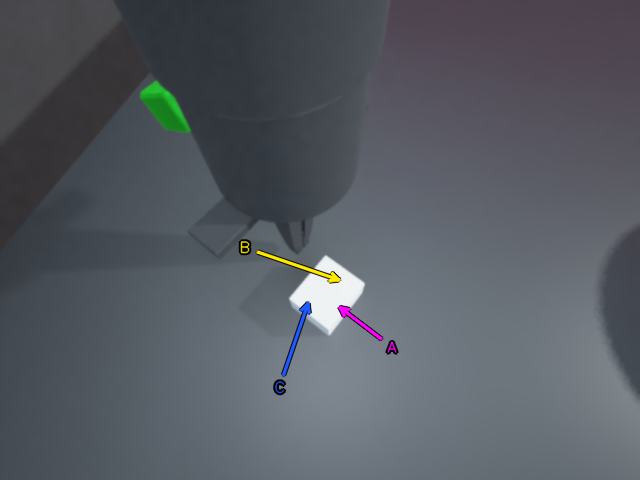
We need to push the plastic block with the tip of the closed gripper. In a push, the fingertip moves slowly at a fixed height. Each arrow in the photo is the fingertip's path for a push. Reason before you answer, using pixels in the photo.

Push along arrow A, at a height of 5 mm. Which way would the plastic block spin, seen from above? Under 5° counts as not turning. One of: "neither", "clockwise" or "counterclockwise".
Center of mass: (327, 295)
Path: (381, 338) to (340, 307)
The line of the push goes through the center of mass.
That leaves almost no lever to turn it.
Answer: neither
